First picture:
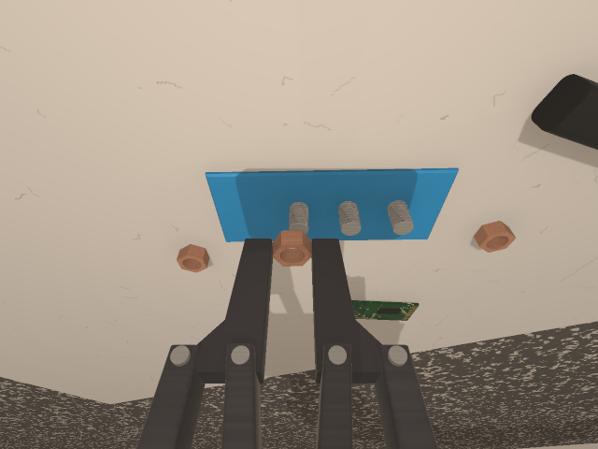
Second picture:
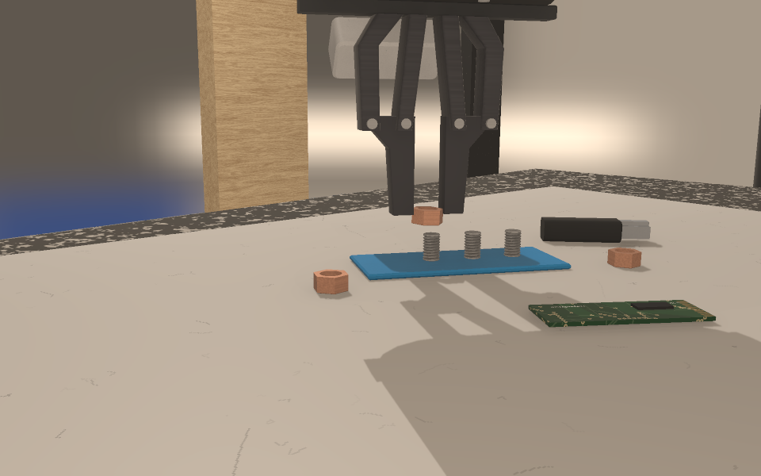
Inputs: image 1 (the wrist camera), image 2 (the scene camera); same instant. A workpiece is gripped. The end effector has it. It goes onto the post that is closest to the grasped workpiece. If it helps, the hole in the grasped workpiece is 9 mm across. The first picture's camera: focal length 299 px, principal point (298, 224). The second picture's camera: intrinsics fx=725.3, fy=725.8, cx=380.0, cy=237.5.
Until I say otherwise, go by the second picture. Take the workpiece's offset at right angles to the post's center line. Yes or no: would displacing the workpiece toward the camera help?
No
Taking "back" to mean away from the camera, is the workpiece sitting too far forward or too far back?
too far forward
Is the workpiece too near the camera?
Yes
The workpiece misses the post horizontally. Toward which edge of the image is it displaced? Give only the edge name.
left
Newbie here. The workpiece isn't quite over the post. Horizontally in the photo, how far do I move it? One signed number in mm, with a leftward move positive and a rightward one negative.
-2 mm
